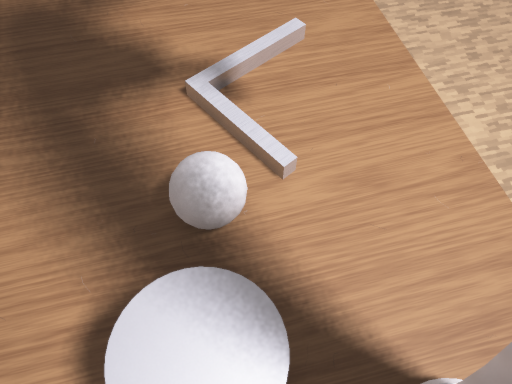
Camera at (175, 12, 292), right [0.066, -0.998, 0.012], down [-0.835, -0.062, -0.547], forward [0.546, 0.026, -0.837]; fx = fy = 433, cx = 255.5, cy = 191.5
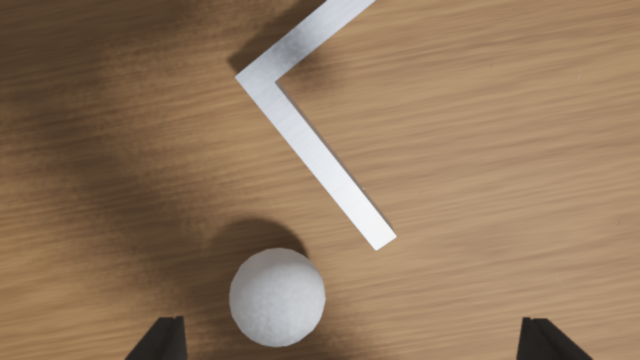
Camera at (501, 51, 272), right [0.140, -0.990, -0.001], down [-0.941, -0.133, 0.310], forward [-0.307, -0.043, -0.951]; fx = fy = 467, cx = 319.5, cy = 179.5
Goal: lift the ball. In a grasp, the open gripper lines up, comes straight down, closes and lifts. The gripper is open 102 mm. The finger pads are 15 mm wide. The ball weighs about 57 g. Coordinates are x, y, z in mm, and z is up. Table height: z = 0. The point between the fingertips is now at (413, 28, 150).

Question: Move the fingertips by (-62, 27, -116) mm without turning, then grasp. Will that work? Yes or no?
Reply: Yes

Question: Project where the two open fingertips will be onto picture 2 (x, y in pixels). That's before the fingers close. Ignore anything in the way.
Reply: (188, 295) and (363, 295)

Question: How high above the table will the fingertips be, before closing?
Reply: 34 mm

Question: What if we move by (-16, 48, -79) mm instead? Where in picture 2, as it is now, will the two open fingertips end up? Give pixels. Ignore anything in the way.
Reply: (128, 247) and (343, 248)

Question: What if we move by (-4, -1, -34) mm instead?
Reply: (211, 289) and (481, 290)

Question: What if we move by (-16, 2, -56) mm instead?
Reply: (214, 285) and (450, 286)

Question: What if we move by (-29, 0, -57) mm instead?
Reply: (217, 311) and (448, 311)

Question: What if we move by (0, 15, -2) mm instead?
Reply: (138, 326) and (467, 326)

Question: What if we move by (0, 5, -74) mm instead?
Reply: (218, 233) and (441, 233)

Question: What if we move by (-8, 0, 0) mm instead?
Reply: (184, 358) and (511, 359)

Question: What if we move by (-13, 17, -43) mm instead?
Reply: (170, 291) and (424, 291)
